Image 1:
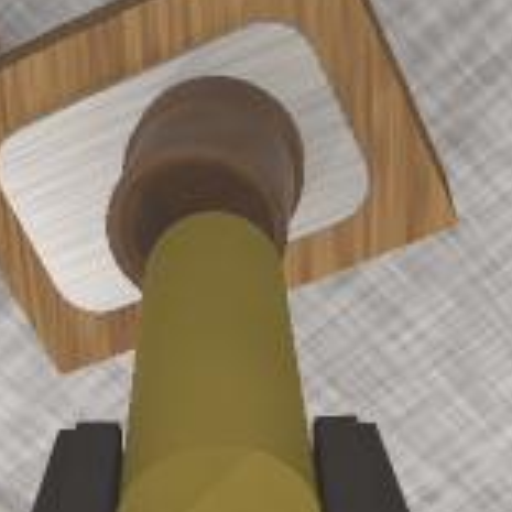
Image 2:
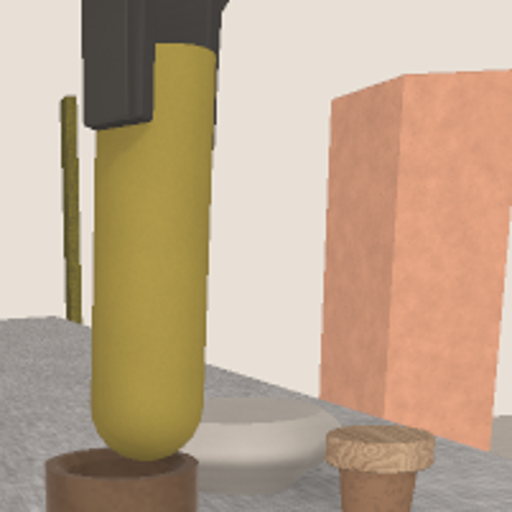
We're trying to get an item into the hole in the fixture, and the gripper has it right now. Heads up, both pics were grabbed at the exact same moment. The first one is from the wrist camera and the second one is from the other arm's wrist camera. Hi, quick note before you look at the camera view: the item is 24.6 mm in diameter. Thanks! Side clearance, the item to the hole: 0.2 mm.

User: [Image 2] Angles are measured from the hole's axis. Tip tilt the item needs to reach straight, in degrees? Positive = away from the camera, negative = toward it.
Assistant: +6°
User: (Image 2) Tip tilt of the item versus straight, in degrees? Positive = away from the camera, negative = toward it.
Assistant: -6°
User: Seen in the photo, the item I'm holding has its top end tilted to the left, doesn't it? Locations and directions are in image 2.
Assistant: No
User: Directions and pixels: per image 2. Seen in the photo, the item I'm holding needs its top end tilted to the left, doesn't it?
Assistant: Yes
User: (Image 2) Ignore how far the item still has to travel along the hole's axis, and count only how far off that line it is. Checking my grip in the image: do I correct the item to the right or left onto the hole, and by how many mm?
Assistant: Left, 5.5 mm
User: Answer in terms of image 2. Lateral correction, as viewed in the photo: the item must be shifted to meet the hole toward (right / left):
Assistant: Left
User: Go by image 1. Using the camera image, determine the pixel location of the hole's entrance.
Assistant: (196, 230)
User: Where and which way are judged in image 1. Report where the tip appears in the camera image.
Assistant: (213, 254)
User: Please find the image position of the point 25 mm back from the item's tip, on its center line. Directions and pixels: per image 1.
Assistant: (214, 313)
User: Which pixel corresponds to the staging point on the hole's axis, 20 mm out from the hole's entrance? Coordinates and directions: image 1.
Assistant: (182, 277)
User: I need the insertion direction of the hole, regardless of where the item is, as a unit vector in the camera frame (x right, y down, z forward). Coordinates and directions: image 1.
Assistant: [0.12, -0.34, 0.93]
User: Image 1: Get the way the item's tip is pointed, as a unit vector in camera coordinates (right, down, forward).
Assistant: [0.01, -0.32, 0.95]
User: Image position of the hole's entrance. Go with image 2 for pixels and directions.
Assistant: (120, 462)
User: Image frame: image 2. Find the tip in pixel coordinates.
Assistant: (144, 459)
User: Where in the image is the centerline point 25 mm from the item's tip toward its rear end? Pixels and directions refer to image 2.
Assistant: (147, 346)
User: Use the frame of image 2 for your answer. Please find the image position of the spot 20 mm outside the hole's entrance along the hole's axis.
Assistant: (118, 373)
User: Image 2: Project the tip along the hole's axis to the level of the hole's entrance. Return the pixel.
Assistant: (144, 461)
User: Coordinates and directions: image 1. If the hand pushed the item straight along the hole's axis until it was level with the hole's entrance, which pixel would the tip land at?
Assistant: (213, 253)
